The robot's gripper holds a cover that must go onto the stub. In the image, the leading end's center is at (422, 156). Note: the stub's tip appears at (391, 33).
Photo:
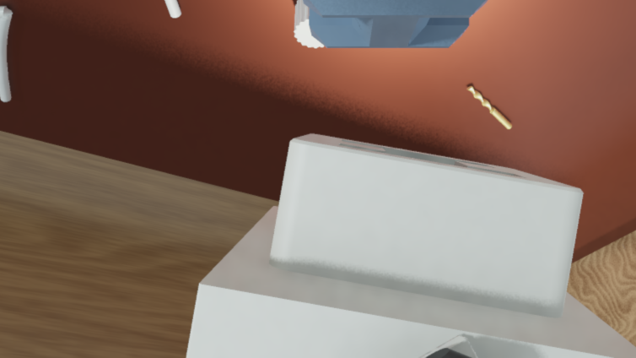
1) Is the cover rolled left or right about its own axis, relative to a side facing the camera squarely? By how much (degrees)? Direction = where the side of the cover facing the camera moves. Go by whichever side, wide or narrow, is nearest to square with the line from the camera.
right, 7°

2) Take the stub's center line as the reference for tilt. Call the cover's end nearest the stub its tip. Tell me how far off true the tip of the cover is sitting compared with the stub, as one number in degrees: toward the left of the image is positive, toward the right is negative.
-10°

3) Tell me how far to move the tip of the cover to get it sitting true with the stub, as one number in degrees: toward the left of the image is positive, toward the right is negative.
10°

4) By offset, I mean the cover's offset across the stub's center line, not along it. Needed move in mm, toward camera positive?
5 mm

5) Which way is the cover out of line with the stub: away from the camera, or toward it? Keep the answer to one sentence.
It is out of line away from the camera.

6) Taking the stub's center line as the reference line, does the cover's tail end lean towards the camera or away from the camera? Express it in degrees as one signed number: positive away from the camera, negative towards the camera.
5

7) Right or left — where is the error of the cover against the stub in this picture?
Right

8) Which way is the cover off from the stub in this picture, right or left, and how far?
Right, 3 mm

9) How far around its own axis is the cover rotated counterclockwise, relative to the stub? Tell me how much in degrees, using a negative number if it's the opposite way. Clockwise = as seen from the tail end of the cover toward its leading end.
0

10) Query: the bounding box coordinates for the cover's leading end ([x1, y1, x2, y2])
[288, 132, 590, 191]

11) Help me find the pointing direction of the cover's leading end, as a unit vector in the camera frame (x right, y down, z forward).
[0.17, -0.99, 0.01]

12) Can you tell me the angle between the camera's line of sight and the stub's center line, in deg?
76°

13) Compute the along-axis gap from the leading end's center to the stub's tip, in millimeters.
13 mm

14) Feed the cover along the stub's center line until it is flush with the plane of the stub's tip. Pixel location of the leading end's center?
(421, 42)

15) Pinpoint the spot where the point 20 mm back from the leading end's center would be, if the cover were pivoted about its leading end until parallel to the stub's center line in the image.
(425, 343)

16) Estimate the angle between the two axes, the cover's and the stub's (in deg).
12°
